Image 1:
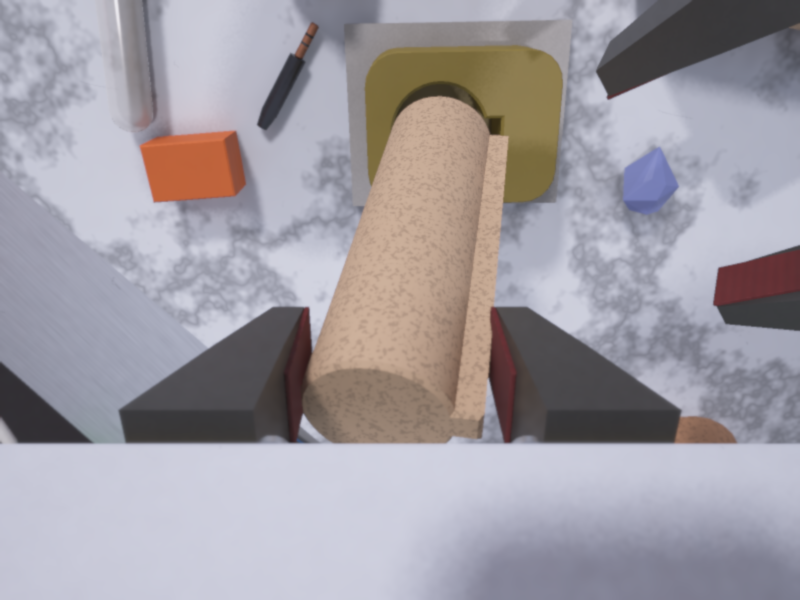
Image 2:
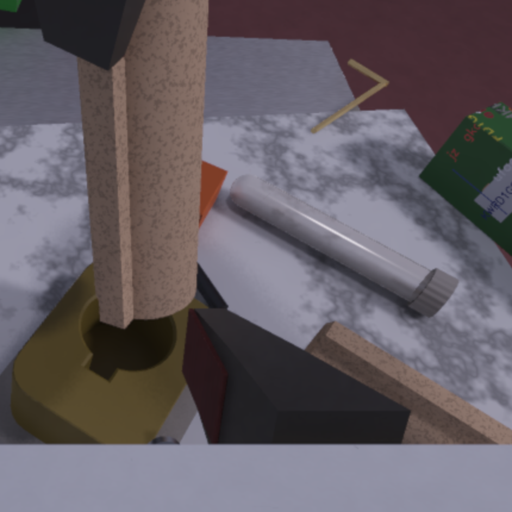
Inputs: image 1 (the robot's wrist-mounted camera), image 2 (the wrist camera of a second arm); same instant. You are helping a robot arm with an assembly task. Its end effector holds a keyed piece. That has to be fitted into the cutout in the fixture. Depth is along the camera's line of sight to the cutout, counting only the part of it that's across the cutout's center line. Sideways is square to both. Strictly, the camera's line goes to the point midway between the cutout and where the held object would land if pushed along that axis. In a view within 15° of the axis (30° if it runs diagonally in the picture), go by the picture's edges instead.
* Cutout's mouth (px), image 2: (127, 327)
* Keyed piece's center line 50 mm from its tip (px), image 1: (417, 239)
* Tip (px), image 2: (145, 289)

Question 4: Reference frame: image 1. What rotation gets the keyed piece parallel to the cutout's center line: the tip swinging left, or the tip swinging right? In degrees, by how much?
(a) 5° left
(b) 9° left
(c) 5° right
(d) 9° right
b
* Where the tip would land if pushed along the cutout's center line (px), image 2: (131, 326)

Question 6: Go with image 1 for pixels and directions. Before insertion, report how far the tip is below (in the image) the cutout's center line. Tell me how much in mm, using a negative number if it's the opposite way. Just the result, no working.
-1.0

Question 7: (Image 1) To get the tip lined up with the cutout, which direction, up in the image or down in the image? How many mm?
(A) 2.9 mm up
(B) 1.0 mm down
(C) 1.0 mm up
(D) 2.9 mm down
B

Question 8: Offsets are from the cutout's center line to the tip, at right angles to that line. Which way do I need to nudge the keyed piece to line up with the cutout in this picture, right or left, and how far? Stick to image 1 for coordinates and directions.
Right, 1.1 mm

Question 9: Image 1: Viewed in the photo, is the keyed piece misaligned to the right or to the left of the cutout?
Left
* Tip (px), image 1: (440, 142)
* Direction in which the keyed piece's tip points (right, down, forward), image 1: [0.17, -0.68, 0.71]
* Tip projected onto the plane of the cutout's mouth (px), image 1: (436, 130)

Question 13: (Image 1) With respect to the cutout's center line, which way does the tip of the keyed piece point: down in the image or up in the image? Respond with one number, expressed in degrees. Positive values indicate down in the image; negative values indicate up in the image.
-19

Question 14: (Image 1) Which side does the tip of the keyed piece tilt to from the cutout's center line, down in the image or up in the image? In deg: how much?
Up, 19°
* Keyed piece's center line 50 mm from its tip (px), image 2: (142, 143)
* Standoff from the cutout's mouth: 23.0 mm
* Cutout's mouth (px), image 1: (439, 133)
